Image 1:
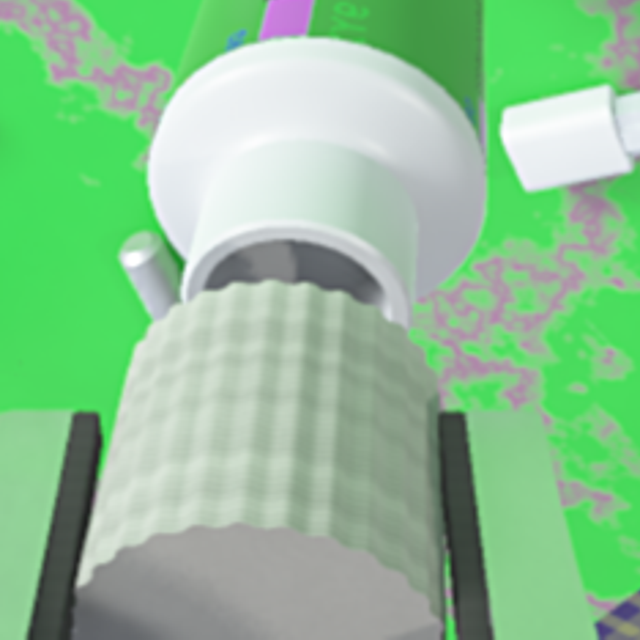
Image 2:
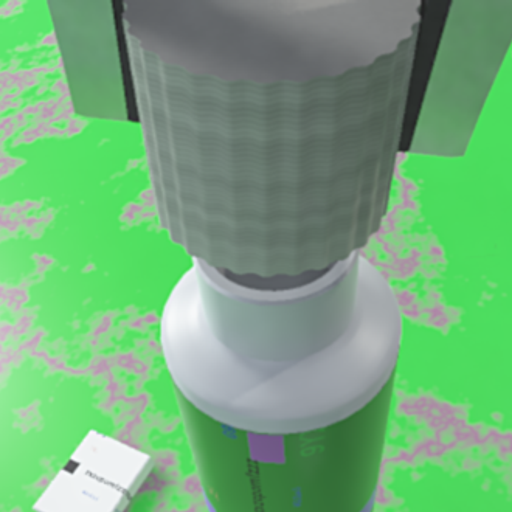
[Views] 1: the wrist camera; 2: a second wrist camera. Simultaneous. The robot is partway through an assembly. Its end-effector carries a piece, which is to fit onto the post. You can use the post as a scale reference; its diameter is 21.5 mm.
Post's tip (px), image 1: [295, 310]
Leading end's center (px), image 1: [283, 395]
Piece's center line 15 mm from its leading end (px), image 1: [266, 554]
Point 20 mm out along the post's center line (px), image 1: [263, 503]
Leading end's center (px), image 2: [271, 192]
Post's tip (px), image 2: [275, 239]
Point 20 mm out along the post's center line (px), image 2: [266, 98]
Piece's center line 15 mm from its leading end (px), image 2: [270, 72]
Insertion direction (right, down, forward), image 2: [0.07, 0.59, 0.80]
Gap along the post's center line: 9 mm
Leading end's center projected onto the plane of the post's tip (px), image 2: [274, 246]
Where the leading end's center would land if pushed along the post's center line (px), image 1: [296, 320]

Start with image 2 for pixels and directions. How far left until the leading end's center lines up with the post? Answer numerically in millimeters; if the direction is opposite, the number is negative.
0

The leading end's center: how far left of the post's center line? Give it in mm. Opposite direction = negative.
0

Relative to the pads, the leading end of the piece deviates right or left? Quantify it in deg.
4 degrees right

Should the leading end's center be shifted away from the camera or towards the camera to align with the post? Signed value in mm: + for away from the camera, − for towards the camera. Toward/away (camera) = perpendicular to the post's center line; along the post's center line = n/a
1

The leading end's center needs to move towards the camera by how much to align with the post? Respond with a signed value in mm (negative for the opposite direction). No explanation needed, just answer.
-1

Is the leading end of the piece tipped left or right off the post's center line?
Left

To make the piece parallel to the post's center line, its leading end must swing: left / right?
Right
